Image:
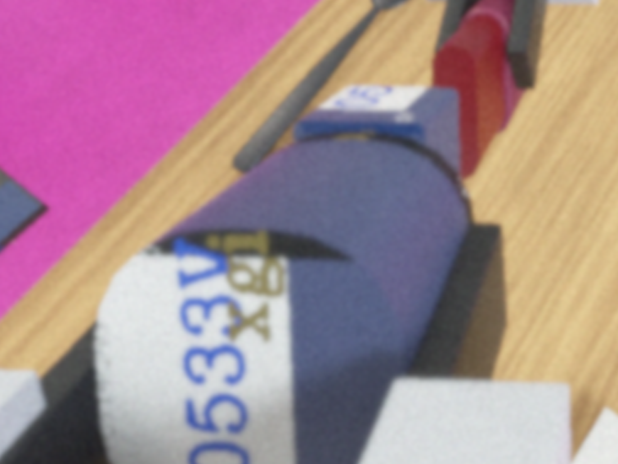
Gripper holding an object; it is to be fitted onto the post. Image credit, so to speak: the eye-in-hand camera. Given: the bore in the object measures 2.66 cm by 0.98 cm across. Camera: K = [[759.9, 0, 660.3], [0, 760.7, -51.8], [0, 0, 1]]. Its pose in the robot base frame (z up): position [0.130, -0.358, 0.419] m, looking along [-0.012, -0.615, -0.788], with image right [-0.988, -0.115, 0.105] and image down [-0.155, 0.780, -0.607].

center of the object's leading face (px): (404, 199)
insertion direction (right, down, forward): [0.01, -0.17, 0.99]
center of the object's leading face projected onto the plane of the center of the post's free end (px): (456, 124)
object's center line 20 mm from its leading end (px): (342, 277)
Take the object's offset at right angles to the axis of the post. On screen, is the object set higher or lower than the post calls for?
lower
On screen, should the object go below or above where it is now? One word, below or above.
above
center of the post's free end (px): (455, 114)
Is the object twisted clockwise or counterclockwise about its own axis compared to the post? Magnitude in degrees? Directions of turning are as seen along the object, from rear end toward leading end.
0°
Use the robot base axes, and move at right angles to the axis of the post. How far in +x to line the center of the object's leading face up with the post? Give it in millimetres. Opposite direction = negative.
0
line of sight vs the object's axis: 31°
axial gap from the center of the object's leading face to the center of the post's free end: 26 mm
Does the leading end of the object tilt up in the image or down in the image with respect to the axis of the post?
down
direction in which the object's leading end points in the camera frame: [0.02, -0.11, 0.99]
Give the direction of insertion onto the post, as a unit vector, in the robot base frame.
[0.00, -0.74, -0.67]
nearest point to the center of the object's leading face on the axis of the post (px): (402, 186)
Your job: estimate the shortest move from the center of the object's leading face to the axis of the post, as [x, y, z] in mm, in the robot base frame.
[0.5, -1.3, 1.4]
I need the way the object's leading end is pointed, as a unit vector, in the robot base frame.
[-0.01, -0.70, -0.71]
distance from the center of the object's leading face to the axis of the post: 2 mm
